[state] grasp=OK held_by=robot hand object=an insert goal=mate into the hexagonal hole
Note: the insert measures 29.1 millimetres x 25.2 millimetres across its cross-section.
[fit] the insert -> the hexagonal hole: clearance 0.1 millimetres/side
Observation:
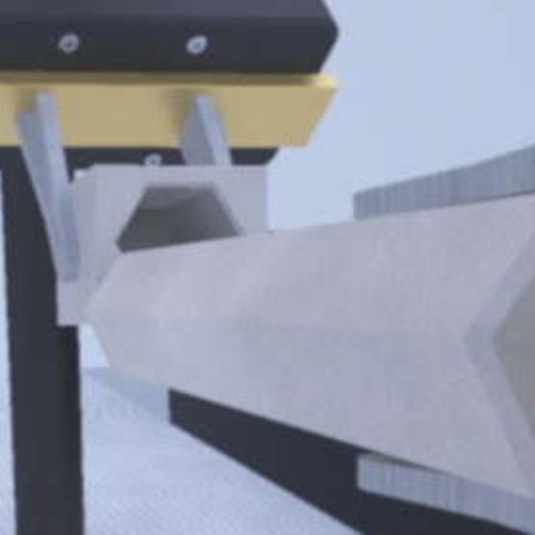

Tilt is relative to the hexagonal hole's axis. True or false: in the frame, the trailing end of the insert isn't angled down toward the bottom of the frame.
False
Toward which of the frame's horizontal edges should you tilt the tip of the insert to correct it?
Toward the bottom edge
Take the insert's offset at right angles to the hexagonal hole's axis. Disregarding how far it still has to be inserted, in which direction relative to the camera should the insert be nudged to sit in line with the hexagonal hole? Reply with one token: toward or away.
away
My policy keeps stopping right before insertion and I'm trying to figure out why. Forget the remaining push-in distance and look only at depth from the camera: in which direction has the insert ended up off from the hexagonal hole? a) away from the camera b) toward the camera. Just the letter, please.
b
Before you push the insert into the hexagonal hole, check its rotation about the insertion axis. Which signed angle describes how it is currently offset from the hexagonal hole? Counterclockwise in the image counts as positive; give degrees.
-5°
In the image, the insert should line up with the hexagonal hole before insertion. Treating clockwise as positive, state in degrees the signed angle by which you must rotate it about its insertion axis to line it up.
-5°
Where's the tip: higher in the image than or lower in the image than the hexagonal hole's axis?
lower
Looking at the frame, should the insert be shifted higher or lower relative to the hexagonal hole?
Higher
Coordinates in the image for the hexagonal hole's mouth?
(181, 243)
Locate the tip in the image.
(148, 314)
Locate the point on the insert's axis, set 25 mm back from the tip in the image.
(194, 318)
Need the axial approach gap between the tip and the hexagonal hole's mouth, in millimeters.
4.7
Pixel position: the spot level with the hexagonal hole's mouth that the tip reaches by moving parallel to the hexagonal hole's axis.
(141, 315)
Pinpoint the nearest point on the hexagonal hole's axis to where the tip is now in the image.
(189, 240)
